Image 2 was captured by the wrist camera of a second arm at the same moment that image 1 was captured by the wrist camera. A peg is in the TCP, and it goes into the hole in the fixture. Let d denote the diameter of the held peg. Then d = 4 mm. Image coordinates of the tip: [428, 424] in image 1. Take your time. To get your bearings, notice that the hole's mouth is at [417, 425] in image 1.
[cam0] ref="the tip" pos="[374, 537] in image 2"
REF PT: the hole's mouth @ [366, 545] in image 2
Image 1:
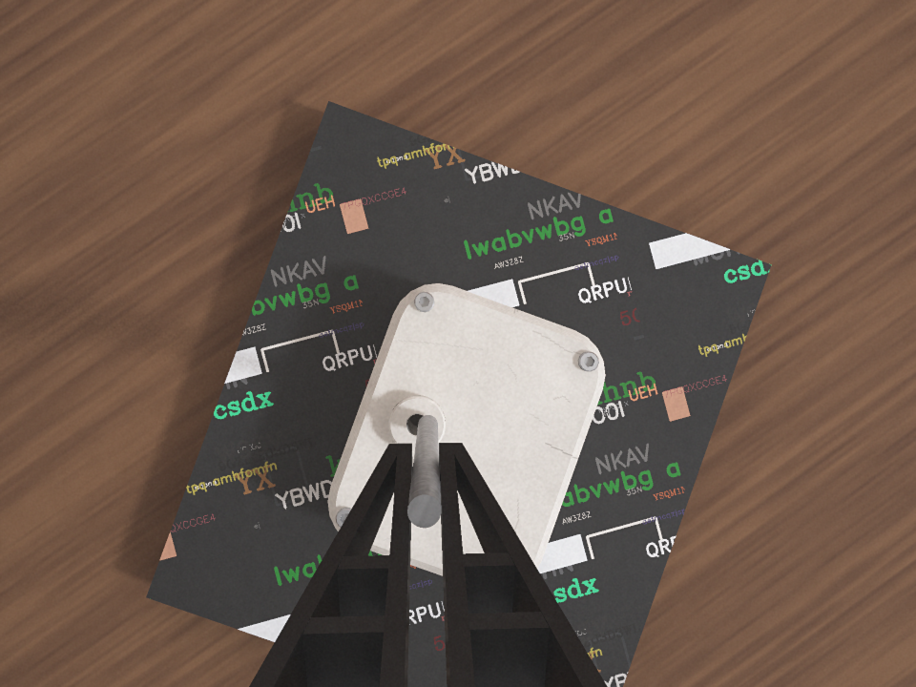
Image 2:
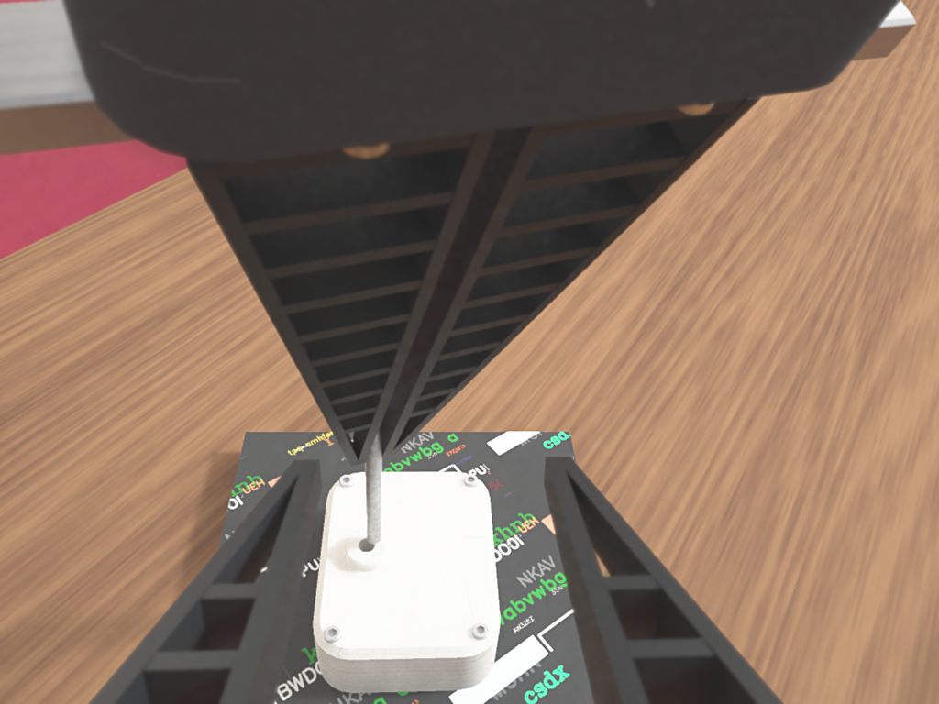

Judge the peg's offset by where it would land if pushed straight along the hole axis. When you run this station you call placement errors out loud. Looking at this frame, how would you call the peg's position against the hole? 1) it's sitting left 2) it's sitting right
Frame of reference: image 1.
2

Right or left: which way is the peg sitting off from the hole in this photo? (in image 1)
right

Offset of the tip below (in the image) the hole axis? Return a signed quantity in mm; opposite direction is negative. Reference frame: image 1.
-0.3

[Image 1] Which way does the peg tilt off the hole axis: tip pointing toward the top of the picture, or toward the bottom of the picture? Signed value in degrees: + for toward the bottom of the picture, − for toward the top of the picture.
-4.0

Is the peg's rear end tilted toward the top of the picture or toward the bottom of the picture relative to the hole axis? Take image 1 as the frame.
Down
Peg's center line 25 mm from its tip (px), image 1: [426, 450]
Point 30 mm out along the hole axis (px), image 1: [412, 444]
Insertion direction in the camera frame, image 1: [-0.03, 0.01, 1.00]
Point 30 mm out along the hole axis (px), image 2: [362, 474]
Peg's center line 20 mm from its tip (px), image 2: [373, 495]
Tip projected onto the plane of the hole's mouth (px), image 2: [374, 541]
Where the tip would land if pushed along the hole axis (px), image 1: [428, 423]
